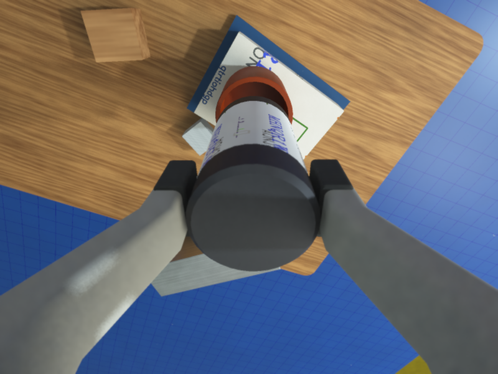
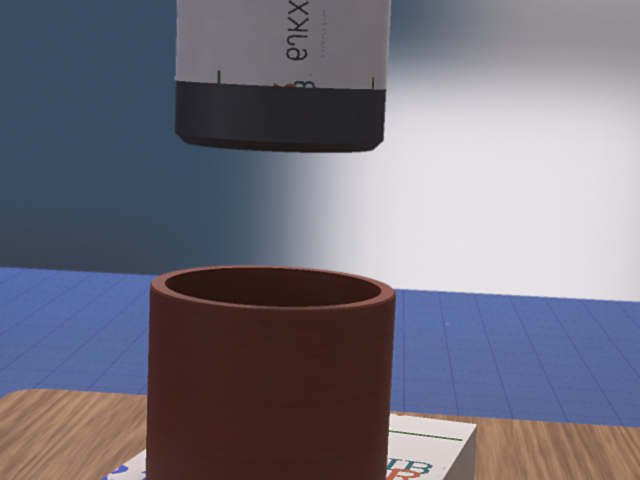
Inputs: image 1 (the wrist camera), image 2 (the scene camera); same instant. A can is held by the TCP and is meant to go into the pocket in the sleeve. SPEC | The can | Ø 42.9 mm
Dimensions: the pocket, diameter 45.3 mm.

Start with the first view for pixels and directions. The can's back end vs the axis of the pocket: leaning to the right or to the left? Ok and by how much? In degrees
0°
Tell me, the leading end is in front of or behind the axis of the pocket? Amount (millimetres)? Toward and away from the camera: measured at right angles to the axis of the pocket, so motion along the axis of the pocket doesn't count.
0 mm
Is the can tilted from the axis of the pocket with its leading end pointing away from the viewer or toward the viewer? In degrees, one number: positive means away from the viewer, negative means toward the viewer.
0
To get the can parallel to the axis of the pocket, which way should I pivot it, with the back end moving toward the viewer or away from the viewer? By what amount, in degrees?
0°
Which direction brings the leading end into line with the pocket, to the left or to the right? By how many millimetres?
0 mm
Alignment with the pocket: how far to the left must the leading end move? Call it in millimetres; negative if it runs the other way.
0
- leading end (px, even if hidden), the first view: (253, 133)
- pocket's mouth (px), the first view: (254, 117)
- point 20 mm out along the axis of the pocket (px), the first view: (254, 128)
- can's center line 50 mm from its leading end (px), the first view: (253, 176)
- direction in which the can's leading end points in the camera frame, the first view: [0.02, -0.52, 0.85]
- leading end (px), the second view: (279, 145)
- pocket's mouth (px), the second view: (273, 285)
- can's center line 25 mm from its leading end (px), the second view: (283, 22)
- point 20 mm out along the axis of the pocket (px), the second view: (277, 190)
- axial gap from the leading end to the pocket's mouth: 29 mm
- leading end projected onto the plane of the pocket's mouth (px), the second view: (273, 285)
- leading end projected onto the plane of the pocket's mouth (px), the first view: (253, 117)
